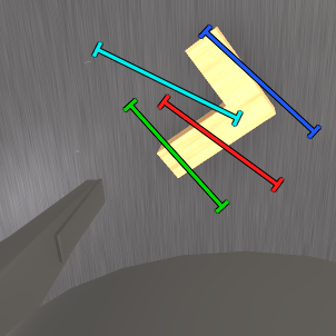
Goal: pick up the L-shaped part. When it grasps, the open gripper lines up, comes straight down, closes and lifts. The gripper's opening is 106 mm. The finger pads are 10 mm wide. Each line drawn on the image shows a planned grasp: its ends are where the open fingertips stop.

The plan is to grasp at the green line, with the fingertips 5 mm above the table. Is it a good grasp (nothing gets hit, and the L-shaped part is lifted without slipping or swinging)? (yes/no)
yes
